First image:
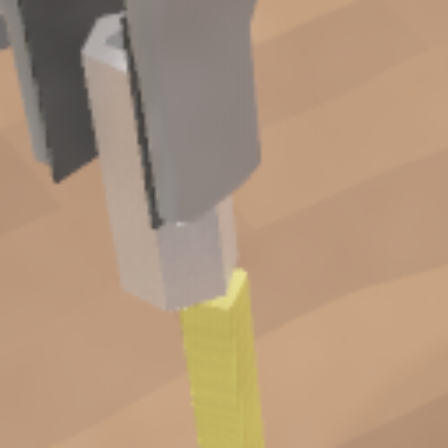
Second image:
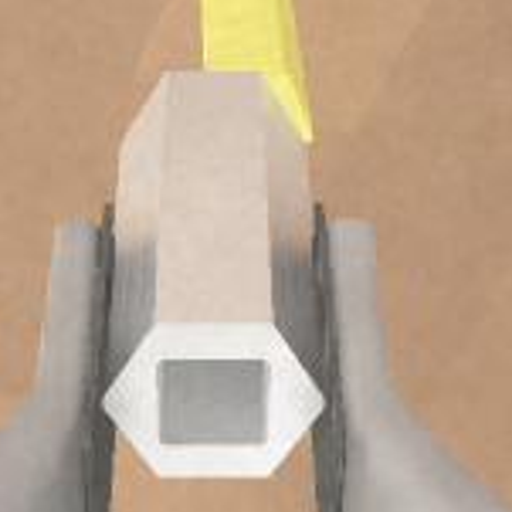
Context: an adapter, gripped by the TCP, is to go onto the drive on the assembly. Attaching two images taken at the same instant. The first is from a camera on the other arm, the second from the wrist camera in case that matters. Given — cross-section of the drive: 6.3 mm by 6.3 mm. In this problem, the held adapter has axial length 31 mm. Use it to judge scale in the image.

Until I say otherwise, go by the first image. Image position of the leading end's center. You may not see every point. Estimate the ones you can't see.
(180, 275)
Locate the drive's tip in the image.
(212, 285)
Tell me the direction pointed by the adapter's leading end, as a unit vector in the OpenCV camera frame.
[0.00, 0.76, 0.66]
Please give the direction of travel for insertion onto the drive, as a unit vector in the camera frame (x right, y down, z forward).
[-0.01, 0.71, 0.70]
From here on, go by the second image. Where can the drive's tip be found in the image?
(261, 121)
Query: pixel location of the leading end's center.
(213, 140)
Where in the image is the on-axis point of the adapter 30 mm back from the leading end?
(213, 396)
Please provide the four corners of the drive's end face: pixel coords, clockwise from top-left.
(205, 101), (287, 72), (315, 140), (235, 167)
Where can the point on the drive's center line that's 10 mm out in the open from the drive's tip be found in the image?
(270, 199)
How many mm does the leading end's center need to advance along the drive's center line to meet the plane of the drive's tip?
0.6 mm
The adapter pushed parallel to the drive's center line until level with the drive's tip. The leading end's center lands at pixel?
(213, 136)
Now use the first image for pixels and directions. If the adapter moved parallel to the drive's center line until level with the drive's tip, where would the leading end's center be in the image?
(181, 278)
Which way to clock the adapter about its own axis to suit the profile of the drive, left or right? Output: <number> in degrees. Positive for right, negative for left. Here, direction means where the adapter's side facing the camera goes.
+21
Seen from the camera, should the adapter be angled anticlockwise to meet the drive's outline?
Yes
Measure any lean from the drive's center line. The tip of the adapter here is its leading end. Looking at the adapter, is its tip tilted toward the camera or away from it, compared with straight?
toward
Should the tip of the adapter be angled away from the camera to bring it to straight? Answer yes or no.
yes
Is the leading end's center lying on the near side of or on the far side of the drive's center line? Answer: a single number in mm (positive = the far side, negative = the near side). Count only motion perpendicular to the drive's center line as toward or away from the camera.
+1.7
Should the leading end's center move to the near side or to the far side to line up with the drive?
near side
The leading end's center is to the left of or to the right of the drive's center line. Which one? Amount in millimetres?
left, 3.3 mm
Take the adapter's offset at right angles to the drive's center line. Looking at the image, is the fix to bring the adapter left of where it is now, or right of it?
The fix is to bring it right.
